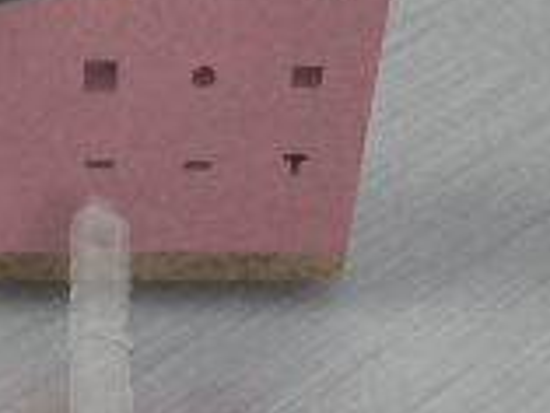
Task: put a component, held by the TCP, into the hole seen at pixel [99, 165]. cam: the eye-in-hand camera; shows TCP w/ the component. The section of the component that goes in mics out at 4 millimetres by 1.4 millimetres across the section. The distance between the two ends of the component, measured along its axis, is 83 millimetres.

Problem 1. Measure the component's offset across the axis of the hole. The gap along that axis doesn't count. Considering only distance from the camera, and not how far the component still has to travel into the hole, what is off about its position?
It is too close to the camera

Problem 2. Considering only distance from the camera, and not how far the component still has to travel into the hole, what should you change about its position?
Move it farther from the camera

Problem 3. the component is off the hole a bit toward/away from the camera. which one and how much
toward, 7 mm

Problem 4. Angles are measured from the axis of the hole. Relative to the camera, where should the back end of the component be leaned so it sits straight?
Toward the camera
